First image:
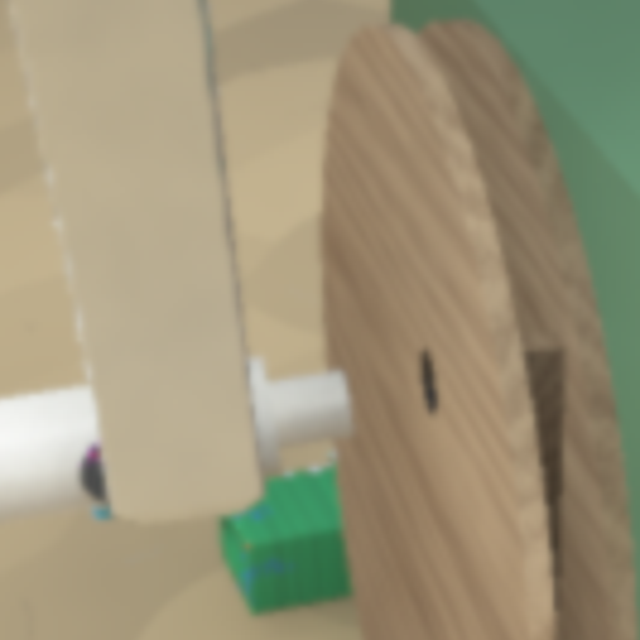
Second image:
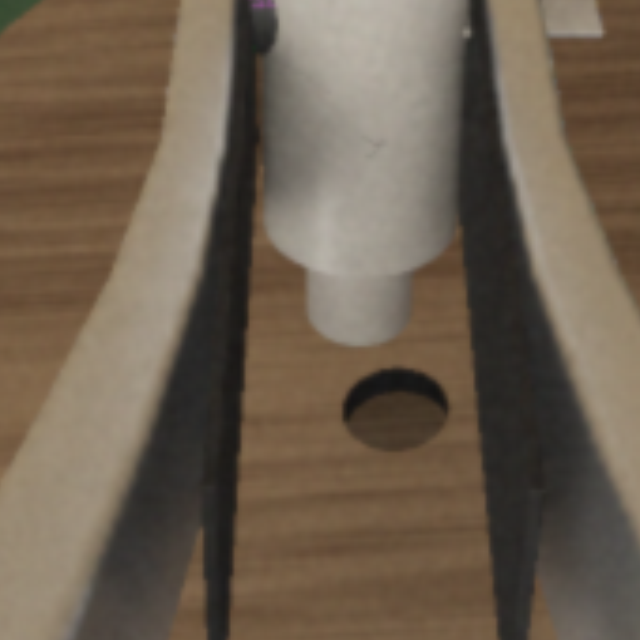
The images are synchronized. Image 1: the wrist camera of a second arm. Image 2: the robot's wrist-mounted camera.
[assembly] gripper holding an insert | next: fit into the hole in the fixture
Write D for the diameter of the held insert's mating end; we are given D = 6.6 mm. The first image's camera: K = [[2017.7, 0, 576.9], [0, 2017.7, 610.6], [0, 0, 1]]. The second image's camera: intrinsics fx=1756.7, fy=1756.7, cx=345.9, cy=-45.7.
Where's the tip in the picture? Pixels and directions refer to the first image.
(348, 403)

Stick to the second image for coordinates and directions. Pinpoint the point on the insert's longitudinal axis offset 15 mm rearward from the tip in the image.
(362, 113)

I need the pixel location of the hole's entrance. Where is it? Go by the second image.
(395, 408)

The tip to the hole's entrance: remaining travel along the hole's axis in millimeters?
8.7 mm

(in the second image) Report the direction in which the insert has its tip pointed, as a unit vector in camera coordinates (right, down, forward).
[-0.01, 0.88, 0.48]

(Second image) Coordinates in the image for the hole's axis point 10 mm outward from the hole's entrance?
(385, 300)

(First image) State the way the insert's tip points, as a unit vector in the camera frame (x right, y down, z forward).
[0.98, -0.18, 0.13]

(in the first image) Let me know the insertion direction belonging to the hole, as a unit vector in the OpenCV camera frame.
[0.96, -0.14, 0.26]

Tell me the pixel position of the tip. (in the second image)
(359, 312)

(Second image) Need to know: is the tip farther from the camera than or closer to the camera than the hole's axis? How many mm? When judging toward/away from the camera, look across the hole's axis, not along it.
0.5 mm farther

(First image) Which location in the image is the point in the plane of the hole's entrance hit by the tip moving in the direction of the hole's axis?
(432, 393)

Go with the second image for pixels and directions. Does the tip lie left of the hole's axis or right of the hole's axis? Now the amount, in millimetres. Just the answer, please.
1.7 mm left

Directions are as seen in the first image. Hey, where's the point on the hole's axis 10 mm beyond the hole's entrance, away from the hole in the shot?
(331, 393)

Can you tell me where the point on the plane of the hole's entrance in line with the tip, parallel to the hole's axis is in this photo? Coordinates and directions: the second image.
(369, 405)

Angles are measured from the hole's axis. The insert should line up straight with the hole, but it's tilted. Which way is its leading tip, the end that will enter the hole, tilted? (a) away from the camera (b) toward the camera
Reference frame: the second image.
b

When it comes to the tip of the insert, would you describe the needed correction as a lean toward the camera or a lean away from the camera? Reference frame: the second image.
Away

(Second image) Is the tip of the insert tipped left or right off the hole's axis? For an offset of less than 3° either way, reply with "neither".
left

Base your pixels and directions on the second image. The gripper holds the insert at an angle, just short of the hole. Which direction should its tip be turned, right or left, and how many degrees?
Right, 5 degrees

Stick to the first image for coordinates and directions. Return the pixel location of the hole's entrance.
(428, 382)

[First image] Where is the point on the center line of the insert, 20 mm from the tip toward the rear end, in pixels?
(147, 437)

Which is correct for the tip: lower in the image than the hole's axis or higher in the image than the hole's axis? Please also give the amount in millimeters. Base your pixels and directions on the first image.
1.1 mm lower

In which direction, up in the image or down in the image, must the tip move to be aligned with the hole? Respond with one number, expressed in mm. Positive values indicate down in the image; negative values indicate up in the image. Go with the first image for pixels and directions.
-1.1
